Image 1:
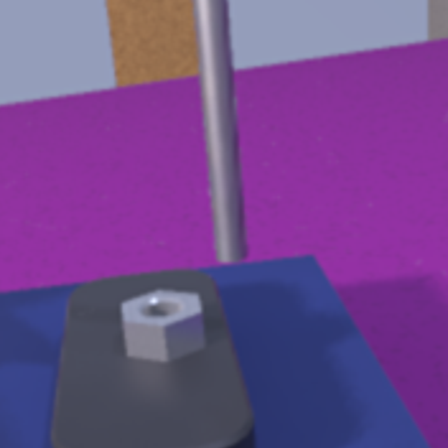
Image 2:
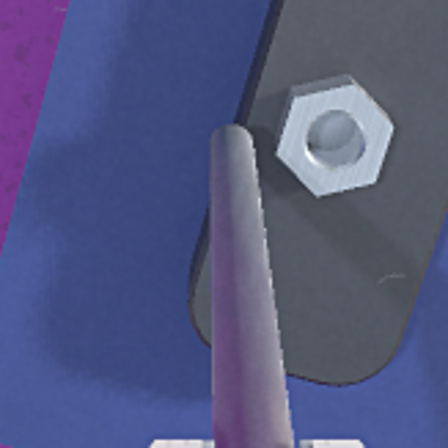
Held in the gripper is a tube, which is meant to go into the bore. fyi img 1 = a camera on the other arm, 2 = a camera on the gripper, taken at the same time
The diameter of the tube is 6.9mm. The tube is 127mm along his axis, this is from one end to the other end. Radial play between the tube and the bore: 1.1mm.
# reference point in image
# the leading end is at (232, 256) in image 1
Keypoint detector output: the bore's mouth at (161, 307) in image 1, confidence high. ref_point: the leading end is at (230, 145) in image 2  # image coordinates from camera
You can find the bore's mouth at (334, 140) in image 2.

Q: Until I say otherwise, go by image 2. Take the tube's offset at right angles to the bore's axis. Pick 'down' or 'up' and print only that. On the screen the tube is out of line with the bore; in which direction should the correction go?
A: down

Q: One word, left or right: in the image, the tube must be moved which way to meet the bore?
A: right

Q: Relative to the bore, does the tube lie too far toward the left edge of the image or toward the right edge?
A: It lies too far toward the left edge.

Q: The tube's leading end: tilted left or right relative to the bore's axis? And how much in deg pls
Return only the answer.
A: 0°
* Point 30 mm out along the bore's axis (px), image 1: (145, 175)
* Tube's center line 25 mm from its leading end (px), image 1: (222, 144)
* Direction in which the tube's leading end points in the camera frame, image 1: [0.14, 0.92, 0.37]
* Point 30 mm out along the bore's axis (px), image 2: (353, 193)
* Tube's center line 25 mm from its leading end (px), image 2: (234, 189)
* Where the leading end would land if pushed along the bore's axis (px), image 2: (230, 132)
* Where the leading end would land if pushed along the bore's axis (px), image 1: (235, 292)
